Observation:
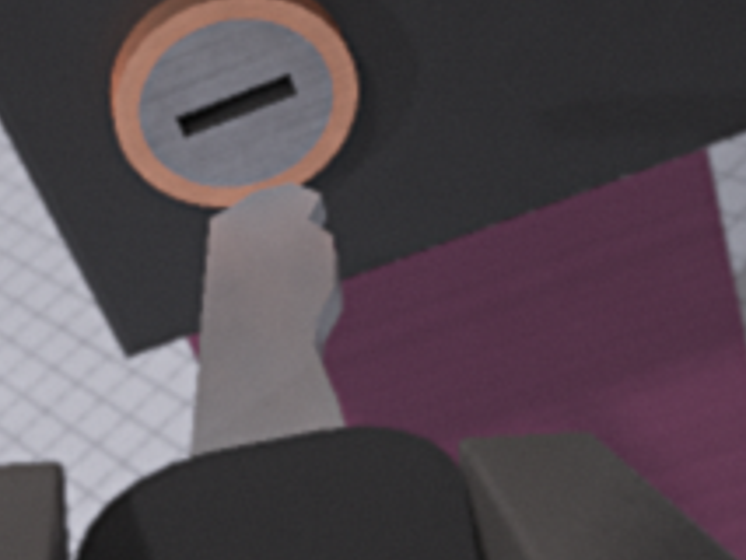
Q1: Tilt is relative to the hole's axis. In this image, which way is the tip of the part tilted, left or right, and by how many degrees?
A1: Right, 8 degrees
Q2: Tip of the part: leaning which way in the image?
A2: Right
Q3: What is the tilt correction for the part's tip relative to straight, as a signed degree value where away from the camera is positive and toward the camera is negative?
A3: -11°
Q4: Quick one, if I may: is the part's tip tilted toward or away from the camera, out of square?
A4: Away
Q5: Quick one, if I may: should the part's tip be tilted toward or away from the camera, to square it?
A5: Toward
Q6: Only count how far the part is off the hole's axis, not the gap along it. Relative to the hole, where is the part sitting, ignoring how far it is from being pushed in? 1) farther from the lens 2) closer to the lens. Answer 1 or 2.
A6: 1
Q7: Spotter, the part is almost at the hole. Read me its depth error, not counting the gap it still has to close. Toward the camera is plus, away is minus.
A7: -2.0 mm
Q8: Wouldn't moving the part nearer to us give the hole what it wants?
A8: Yes
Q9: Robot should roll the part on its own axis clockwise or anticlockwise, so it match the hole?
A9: anticlockwise
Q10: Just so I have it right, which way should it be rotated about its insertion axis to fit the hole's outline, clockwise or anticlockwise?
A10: Anticlockwise
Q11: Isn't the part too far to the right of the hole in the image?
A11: Yes
